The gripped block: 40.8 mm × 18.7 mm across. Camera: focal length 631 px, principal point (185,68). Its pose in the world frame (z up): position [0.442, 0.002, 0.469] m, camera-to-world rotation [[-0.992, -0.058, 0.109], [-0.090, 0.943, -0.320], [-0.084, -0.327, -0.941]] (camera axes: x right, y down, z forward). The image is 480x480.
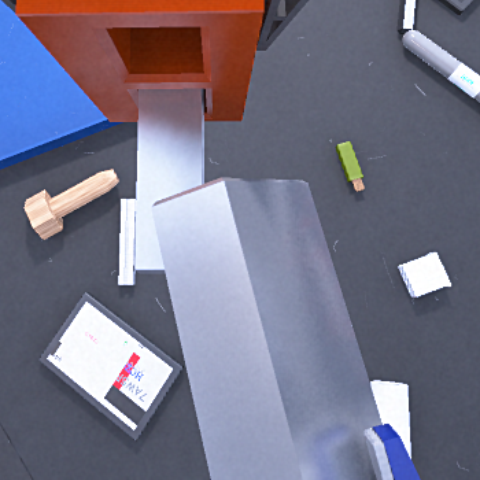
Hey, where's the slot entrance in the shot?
(159,58)
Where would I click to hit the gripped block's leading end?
(234,189)
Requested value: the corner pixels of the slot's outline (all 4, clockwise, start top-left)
(102,31), (200,29), (204,80), (129,81)
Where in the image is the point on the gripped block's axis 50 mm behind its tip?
(299,429)
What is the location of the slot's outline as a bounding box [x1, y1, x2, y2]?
[102, 29, 204, 81]
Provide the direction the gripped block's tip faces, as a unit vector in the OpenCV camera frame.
[-0.24, -0.91, 0.34]
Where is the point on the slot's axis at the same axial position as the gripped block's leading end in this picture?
(158,190)
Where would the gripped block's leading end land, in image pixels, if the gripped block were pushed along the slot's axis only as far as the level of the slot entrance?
(232,57)
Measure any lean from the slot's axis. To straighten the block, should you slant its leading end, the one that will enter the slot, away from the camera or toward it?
toward
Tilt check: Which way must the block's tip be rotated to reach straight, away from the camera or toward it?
The tip must be rotated 4.6° toward the camera.
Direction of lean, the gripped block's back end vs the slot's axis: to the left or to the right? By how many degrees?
Right, 13.8 deg
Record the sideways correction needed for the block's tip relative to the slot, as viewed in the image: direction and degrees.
Right, 13.8°
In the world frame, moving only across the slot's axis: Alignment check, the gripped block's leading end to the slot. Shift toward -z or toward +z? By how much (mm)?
0 mm
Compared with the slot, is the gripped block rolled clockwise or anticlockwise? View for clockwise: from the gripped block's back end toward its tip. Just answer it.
Anticlockwise
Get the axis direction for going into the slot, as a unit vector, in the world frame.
[0.08, -0.99, 0.06]
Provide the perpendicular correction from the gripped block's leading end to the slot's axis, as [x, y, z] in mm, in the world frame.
[17.7, 1.5, 0.0]
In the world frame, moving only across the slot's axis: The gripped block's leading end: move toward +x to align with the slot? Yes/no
Yes
